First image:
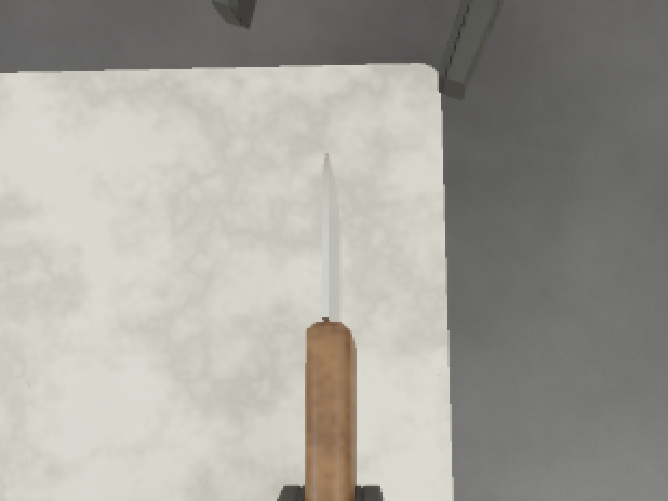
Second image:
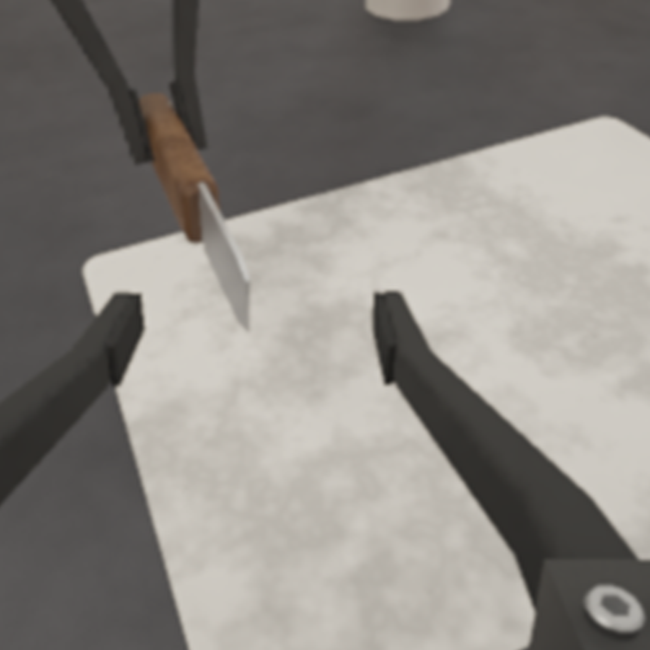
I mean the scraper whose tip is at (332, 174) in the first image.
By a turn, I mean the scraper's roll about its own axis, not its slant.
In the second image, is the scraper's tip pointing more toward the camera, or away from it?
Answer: toward
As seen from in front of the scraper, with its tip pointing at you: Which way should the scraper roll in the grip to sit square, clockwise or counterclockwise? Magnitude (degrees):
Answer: counterclockwise, 5°
